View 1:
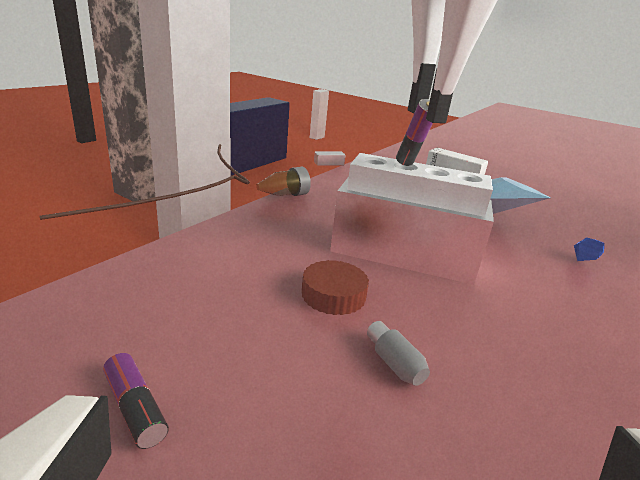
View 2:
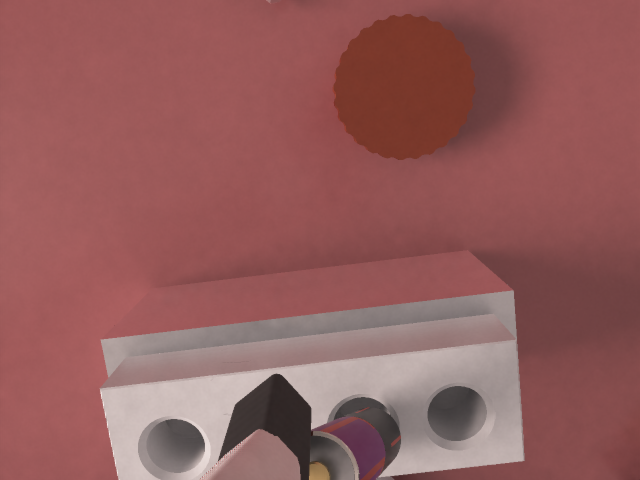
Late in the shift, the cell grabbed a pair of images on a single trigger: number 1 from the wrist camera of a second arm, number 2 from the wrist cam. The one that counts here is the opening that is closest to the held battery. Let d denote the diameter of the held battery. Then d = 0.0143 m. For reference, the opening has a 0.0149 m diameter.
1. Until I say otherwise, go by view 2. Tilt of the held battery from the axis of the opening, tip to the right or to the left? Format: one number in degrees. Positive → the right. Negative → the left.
12

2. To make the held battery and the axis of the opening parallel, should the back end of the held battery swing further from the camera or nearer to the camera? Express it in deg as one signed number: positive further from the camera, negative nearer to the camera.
23

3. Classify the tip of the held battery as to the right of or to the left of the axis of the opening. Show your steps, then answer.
Tip at [371, 437], opening at [363, 427]
Gap along the axis ≈ 4.9 mm
Pushed straight in, it lands at [370, 428]
Its miss has a component of 6.8 px to the right
Scale that way ≈ 4.03 px/mm
Offset = 6.8 / 4.03 = 1.7 mm
Final answer: right
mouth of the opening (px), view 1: [405, 166]
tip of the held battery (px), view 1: [404, 159]
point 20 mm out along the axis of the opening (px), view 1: [410, 140]
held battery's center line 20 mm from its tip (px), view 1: [413, 139]
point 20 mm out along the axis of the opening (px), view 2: [369, 473]
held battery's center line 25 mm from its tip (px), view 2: [349, 453]
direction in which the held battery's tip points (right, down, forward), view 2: [0.26, 0.18, 0.95]
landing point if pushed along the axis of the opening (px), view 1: [403, 165]
